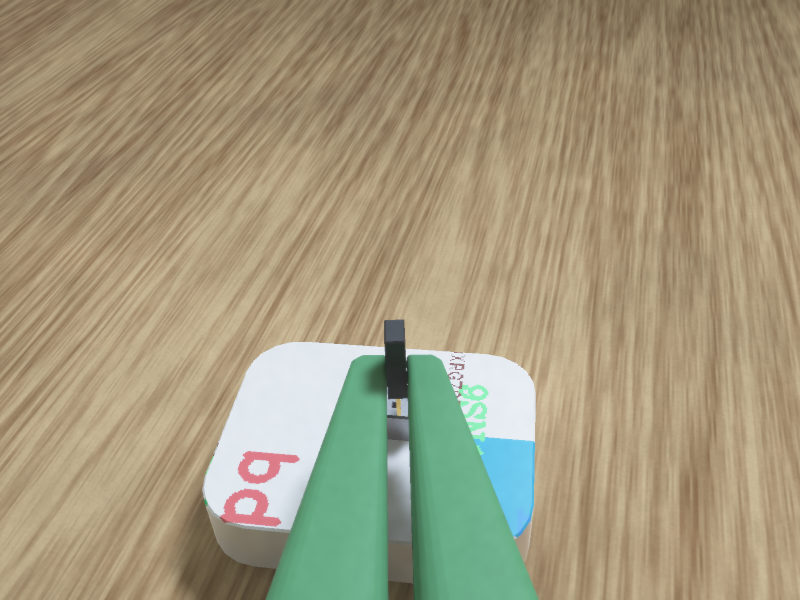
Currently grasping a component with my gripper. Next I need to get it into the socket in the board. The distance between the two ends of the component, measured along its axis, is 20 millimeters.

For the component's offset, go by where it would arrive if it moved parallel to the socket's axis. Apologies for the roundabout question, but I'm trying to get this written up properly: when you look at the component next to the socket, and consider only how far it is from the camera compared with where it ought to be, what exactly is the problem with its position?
It's too close to the camera
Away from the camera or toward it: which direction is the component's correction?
Away from the camera.
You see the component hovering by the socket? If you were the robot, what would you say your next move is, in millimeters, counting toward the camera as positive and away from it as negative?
-3.7 mm
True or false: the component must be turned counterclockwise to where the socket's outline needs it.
False
